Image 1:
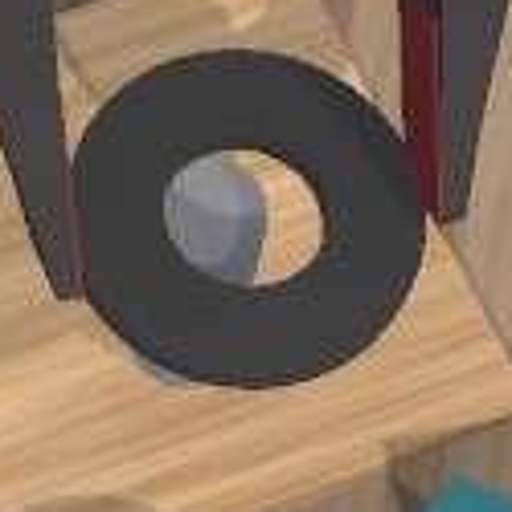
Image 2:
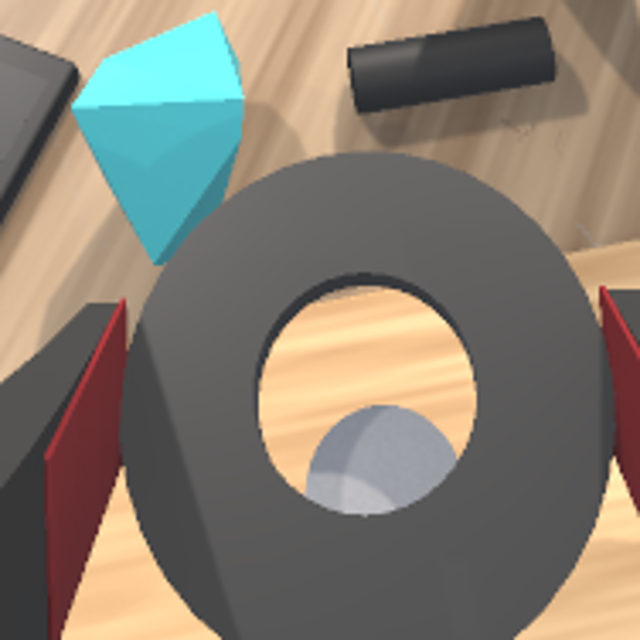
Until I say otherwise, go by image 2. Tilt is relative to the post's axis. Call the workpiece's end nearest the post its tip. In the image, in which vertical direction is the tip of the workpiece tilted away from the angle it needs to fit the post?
Down

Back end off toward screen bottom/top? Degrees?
Toward screen top, 4°

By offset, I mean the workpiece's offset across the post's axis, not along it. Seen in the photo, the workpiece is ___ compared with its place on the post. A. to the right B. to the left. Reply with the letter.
B

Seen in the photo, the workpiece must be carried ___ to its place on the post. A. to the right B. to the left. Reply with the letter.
A

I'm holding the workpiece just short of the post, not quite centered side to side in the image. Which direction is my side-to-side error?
Leftward.

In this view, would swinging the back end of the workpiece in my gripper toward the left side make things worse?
Yes

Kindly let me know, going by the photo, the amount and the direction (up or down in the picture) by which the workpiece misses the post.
Up, 8.4 mm

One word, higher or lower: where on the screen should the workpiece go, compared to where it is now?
lower

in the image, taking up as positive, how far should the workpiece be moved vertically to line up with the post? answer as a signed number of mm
-8.4 mm
